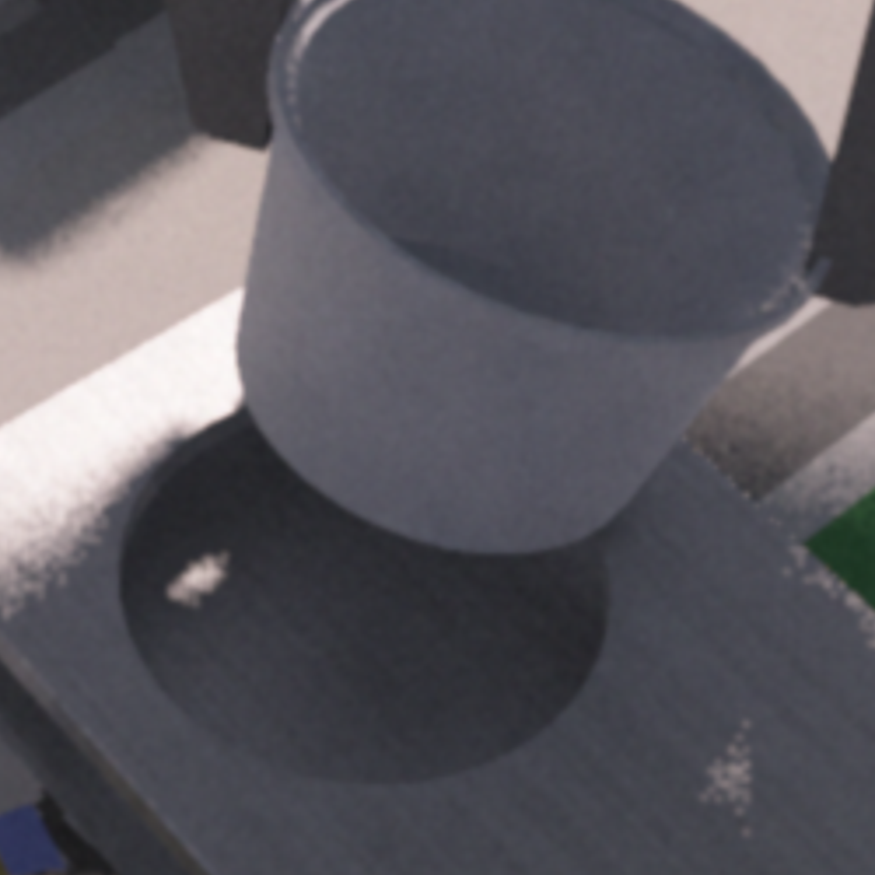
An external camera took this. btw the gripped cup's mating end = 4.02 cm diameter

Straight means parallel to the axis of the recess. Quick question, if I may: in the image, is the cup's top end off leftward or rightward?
It is off 12.9° rightward.
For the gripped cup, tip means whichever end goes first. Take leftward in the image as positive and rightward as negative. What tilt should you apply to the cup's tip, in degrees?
-12.9°
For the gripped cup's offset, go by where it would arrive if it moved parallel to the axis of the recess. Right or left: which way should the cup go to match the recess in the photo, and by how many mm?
Left, 5.0 mm
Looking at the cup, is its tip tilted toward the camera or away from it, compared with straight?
toward
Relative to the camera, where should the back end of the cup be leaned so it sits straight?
Toward the camera
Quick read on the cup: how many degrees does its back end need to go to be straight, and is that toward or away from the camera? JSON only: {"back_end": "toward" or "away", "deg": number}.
{"back_end": "toward", "deg": 7.9}
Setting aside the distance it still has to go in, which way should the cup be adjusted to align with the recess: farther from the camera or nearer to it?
Nearer
